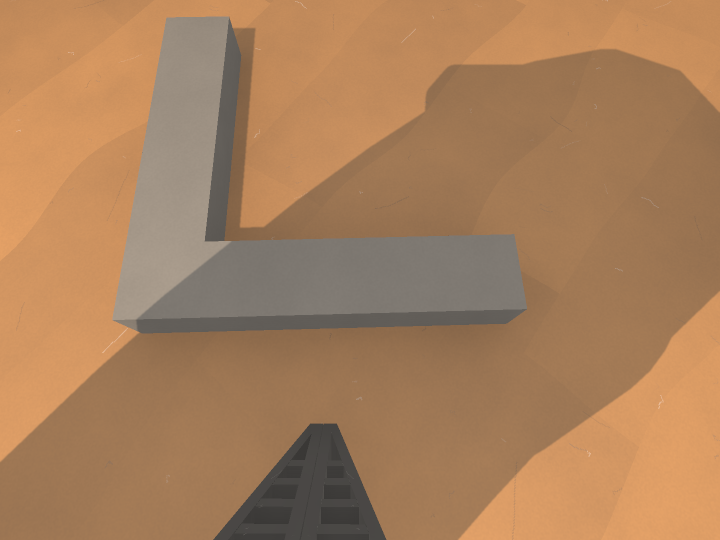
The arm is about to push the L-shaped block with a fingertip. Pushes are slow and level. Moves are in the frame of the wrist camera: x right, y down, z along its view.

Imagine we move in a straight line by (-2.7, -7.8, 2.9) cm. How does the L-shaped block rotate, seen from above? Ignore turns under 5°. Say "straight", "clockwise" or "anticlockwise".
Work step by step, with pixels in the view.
The push goes from (323, 444) to (255, 195).
In the view, it goes mostly up.
The center of mass is at (261, 213).
The push's line passes through the center of mass.
Pushing up, through the center of mass, slides it with almost no turn.
Answer: straight

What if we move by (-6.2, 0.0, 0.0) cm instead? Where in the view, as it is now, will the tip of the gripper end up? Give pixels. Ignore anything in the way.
(111, 444)
